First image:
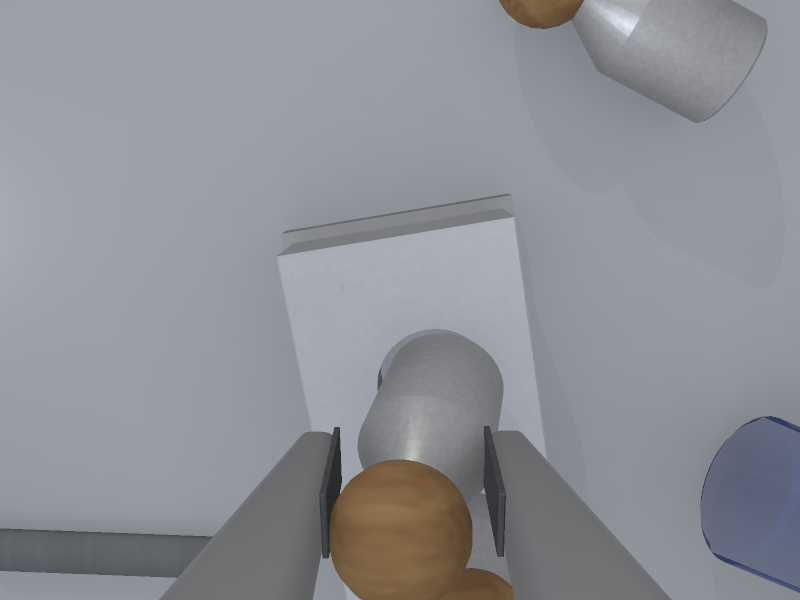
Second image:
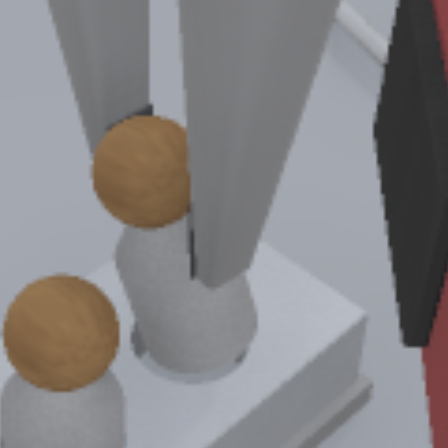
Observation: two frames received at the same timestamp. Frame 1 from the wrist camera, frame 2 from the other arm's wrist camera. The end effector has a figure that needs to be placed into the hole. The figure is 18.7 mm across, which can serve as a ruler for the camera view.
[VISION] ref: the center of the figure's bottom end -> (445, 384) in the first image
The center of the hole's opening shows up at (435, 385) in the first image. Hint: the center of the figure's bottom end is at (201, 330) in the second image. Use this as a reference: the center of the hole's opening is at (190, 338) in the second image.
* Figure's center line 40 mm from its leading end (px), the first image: (391, 564)
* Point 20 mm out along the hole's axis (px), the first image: (439, 432)
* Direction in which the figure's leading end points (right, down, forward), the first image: [0.20, -0.39, 0.90]
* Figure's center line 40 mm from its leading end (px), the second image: (140, 146)
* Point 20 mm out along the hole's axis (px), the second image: (196, 251)
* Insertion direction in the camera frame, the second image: [-0.05, 0.72, 0.69]
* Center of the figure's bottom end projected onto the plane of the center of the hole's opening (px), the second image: (201, 341)
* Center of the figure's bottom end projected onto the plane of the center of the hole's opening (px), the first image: (444, 379)
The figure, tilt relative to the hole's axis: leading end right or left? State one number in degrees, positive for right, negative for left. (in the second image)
+16
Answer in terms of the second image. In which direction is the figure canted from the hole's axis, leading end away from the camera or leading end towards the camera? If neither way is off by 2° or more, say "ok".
ok
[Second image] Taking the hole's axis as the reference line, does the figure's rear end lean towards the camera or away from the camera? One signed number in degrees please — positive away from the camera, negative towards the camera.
+1
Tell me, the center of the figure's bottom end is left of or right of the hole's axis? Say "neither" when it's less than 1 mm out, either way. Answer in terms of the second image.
Right
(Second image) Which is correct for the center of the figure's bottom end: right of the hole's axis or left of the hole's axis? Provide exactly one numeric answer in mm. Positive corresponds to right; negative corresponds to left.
+1.7
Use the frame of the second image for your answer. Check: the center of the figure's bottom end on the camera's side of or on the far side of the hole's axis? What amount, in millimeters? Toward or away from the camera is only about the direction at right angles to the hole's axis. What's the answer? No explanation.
Camera's side, 0.5 mm
